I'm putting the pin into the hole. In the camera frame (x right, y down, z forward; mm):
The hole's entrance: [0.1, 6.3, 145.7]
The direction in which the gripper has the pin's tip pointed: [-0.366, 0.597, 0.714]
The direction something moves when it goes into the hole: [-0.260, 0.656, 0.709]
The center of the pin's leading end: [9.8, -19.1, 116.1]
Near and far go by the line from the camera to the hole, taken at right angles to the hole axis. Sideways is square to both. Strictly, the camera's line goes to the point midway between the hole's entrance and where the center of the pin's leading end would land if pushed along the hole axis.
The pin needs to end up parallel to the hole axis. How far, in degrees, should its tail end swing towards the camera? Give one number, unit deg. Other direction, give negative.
-1

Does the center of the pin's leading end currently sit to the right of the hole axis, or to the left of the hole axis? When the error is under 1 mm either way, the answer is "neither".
neither

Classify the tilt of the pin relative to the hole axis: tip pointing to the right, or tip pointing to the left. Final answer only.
left

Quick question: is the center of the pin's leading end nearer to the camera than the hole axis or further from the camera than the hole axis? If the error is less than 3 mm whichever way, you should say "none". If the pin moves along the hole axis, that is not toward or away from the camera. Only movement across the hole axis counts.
none
